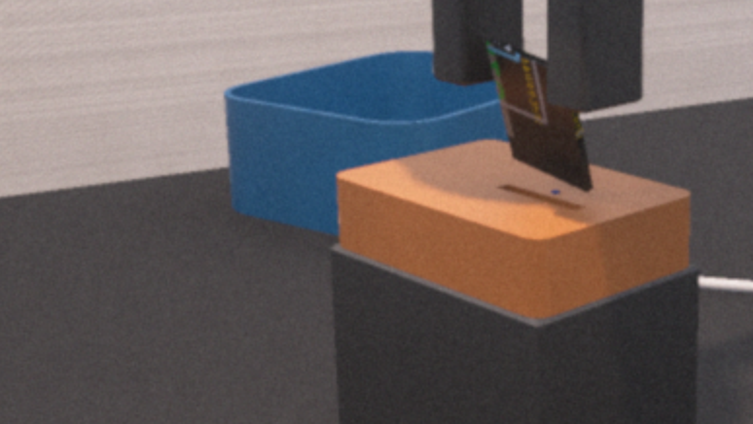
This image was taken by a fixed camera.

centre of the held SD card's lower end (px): [552, 173]
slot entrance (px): [540, 197]
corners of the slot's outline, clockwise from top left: [495, 187], [508, 184], [586, 207], [574, 210]
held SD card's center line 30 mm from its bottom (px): [529, 62]
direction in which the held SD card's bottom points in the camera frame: [0.11, 0.79, 0.61]
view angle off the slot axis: 74°
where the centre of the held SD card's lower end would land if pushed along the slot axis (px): [552, 189]
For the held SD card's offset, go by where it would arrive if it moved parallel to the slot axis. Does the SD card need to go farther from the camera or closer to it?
Closer to the camera, by 5.8 mm.
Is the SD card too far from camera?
Yes
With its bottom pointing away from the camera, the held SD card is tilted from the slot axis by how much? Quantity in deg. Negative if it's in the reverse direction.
21
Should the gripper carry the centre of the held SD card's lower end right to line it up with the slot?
no
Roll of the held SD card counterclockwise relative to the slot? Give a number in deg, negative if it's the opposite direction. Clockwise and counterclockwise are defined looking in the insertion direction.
0
